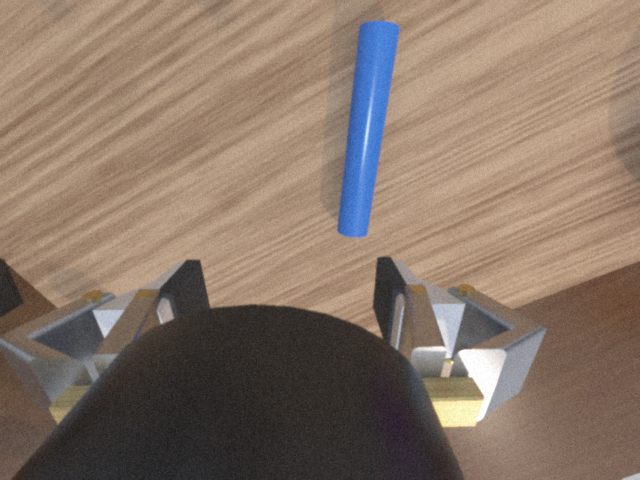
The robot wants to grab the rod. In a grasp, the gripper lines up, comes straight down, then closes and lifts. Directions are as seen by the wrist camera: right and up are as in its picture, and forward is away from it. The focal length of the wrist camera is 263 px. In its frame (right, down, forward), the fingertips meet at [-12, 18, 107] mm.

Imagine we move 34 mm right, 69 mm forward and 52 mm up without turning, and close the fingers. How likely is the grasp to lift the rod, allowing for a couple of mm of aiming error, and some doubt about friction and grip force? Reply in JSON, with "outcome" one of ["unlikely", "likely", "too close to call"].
{"outcome": "likely"}
